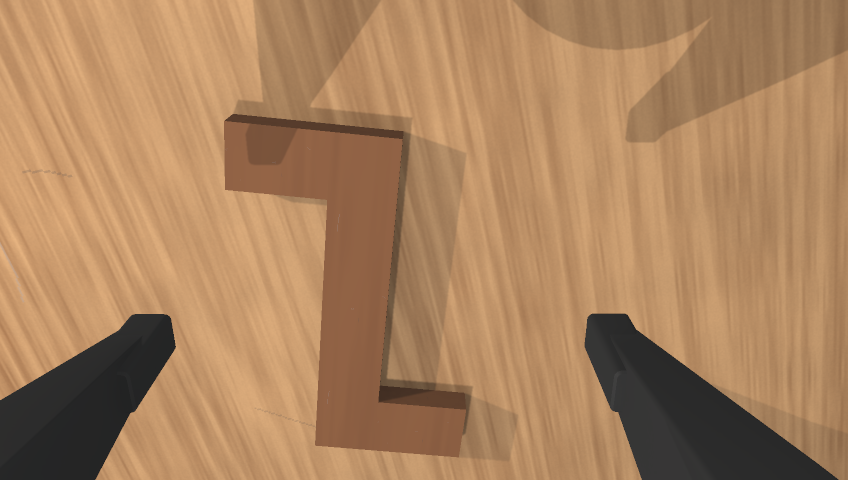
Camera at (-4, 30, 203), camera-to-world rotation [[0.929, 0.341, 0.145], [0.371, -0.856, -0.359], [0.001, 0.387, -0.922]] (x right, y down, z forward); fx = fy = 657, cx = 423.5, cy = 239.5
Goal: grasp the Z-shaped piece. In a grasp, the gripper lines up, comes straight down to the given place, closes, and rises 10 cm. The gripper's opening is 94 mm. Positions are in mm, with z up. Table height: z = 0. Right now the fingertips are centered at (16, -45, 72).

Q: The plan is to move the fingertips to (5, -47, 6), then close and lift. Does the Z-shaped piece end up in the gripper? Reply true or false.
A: true
